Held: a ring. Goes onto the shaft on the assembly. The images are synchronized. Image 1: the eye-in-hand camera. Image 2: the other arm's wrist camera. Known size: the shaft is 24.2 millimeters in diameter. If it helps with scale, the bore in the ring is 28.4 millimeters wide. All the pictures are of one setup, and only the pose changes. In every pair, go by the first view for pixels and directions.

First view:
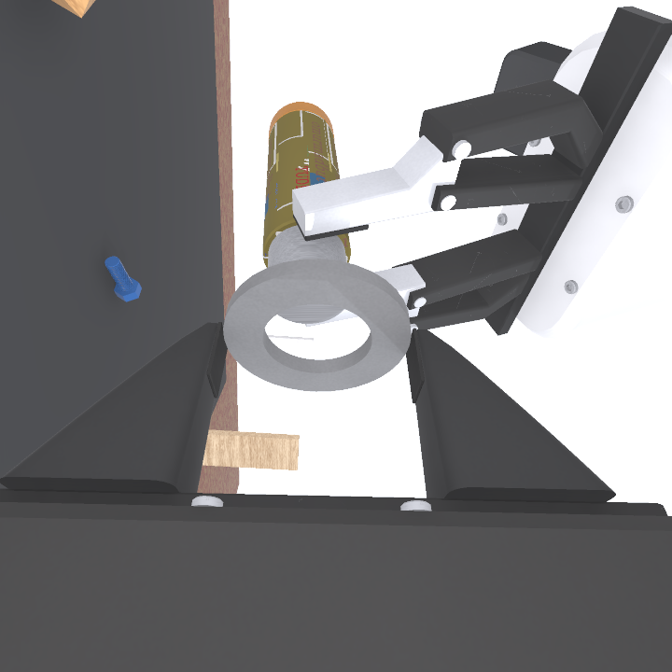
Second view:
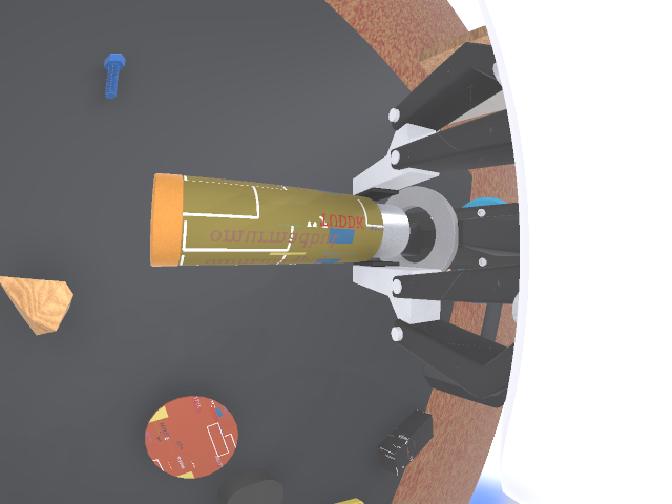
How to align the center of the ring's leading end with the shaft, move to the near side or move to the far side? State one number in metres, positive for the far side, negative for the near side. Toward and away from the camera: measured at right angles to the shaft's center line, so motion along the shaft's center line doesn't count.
+0.0009

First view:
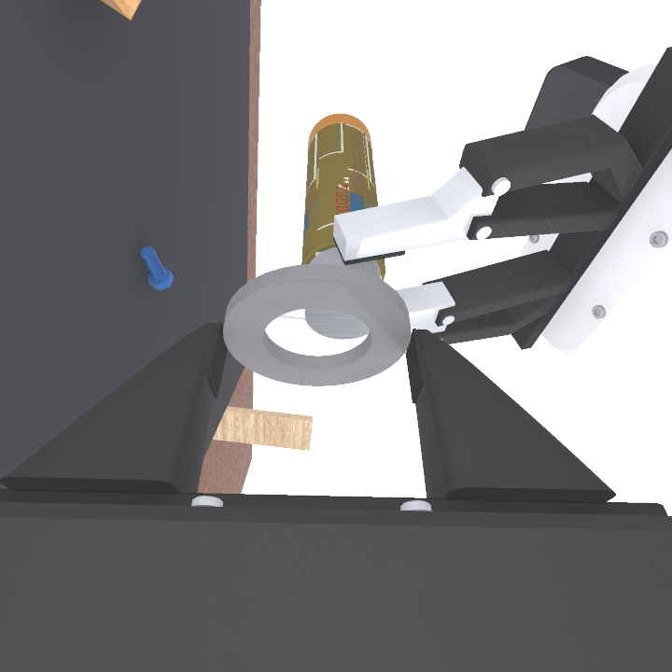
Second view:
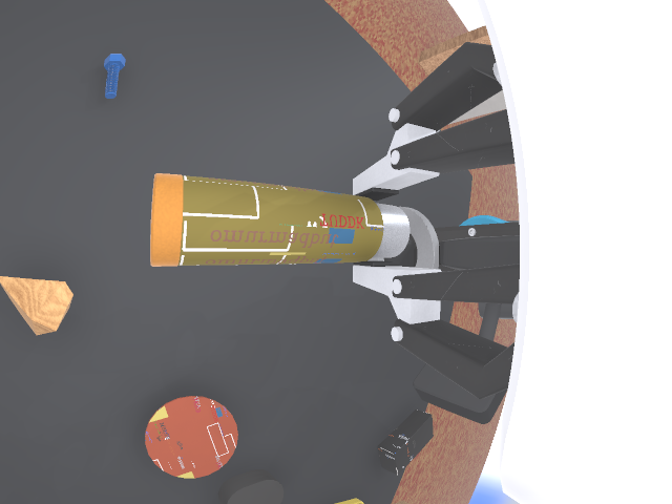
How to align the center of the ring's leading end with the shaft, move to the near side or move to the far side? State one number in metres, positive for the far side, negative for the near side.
+0.0106

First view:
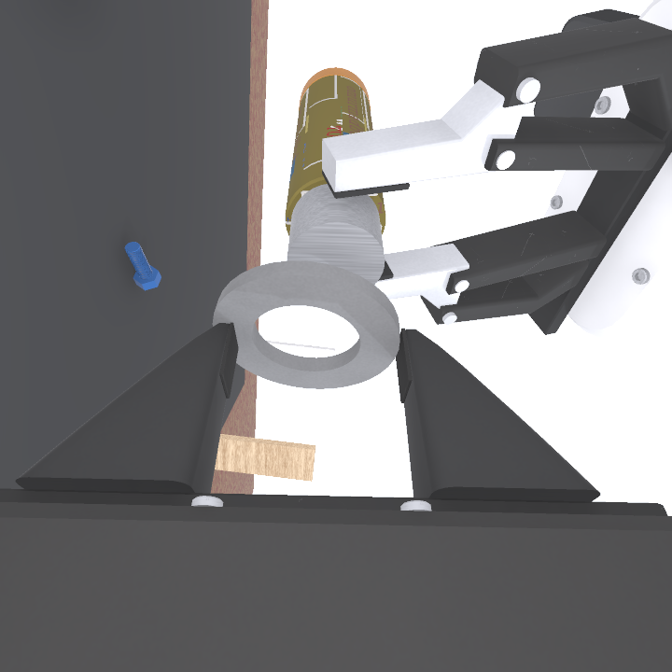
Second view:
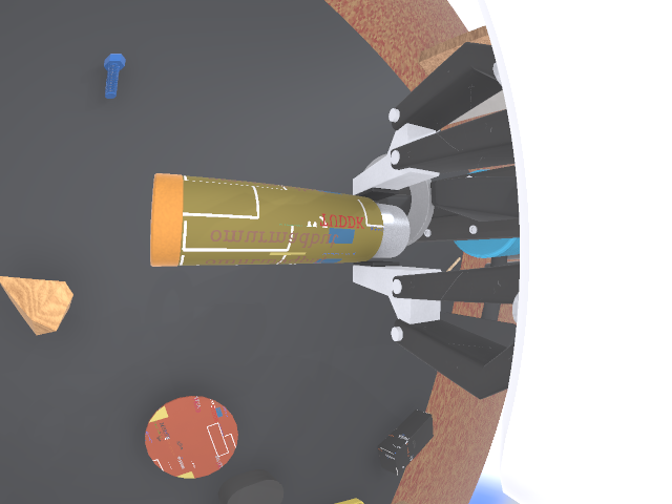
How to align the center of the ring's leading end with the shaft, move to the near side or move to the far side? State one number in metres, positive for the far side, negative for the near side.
-0.0164
